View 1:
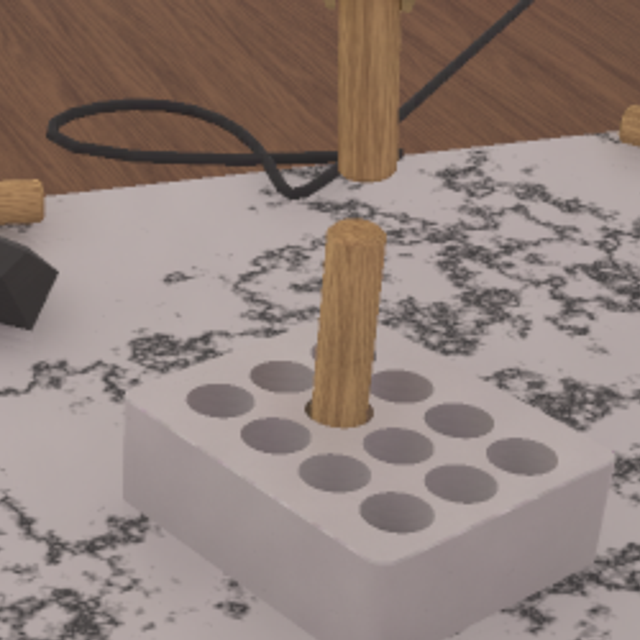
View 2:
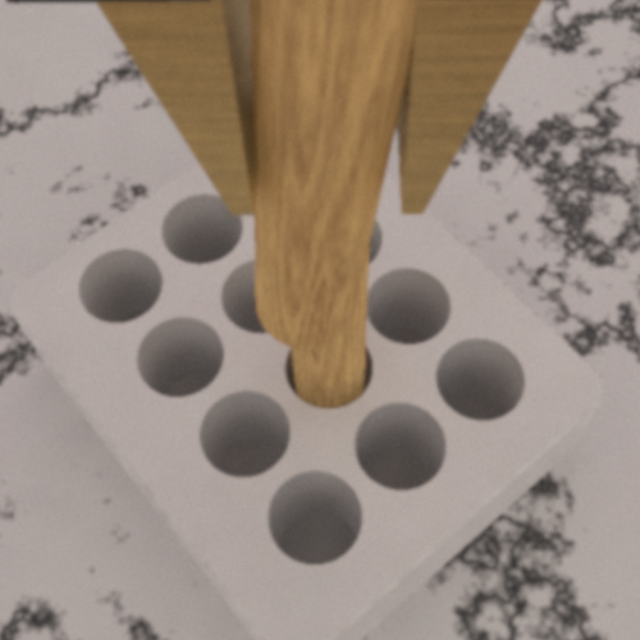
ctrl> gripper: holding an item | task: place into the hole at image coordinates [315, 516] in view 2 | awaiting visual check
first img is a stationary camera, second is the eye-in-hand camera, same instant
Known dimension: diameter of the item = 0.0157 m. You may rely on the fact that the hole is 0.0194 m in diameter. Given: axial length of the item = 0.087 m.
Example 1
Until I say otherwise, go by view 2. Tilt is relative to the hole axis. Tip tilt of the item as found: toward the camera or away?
As found, the tip is tilted 5° away from the camera.
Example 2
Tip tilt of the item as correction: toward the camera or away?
As correction, the tip should be tilted 5° toward the camera.
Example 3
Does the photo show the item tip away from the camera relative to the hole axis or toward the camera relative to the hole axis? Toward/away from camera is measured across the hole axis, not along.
Away
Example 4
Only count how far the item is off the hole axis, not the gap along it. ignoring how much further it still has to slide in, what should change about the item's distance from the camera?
make it closer
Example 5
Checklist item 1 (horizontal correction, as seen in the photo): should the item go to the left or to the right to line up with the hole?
Left
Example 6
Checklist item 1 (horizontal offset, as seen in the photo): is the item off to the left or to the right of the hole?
Right
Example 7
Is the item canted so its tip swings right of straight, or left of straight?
Left
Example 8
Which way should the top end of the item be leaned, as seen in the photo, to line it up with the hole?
Left
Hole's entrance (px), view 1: (343, 354)
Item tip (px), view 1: (367, 174)
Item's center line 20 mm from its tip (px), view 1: (368, 99)
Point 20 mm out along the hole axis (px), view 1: (349, 291)
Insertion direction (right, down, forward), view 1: [-0.03, 0.81, 0.59]
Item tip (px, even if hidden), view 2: (305, 305)
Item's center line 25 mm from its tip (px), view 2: (312, 235)
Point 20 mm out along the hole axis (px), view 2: (312, 488)
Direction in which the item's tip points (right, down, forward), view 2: [-0.06, 0.41, 0.91]
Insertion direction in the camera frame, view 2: [0.02, 0.48, 0.88]
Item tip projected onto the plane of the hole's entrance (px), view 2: (315, 436)
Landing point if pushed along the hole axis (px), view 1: (346, 382)
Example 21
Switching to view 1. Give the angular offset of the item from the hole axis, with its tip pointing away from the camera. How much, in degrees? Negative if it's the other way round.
-4
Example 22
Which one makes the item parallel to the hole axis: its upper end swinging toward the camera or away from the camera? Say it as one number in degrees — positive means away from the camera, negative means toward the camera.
-4
